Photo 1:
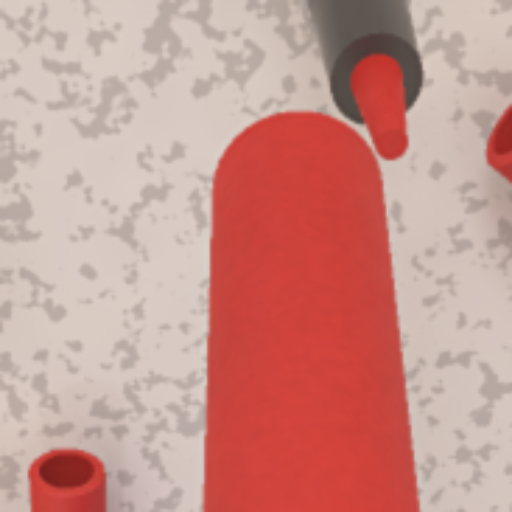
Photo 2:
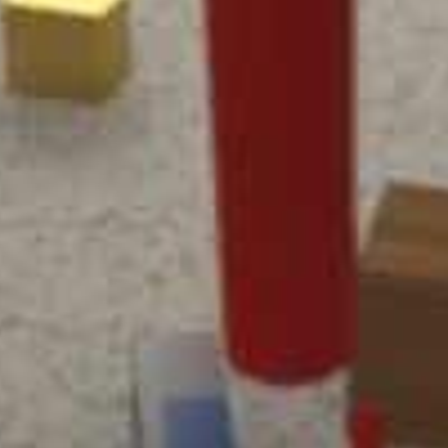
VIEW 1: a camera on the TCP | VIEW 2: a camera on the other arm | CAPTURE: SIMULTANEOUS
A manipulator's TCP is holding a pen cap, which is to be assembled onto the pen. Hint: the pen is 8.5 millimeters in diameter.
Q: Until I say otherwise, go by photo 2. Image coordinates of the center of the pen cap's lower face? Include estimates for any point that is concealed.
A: (291, 348)
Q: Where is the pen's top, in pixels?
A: (370, 407)
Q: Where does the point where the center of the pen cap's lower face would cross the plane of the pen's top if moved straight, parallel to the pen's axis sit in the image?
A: (289, 407)
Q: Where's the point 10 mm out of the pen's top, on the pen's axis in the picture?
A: (375, 320)
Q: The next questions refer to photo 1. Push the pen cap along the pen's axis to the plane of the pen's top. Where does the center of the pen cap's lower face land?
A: (290, 146)
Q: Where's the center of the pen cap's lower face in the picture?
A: (297, 192)
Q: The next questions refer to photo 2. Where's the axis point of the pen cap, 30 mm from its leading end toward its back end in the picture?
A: (281, 55)
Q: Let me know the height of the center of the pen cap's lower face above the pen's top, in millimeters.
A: 7 mm
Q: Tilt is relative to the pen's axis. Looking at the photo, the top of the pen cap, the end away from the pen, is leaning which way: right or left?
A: left
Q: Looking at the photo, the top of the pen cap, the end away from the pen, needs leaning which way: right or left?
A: right
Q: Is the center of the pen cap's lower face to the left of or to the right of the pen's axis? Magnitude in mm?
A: left, 8 mm
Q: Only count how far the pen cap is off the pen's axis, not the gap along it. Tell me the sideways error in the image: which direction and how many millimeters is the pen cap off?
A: Left, 8 mm
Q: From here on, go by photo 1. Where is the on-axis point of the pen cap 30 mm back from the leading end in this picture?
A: (308, 446)
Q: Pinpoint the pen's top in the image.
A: (391, 144)
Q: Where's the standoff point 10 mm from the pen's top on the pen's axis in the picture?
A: (407, 212)
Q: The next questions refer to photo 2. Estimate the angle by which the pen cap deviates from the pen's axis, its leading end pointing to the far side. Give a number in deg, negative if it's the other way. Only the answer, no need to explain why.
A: 0
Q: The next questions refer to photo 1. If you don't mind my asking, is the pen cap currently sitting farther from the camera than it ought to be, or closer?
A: closer
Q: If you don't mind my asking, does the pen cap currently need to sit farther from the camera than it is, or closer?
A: farther
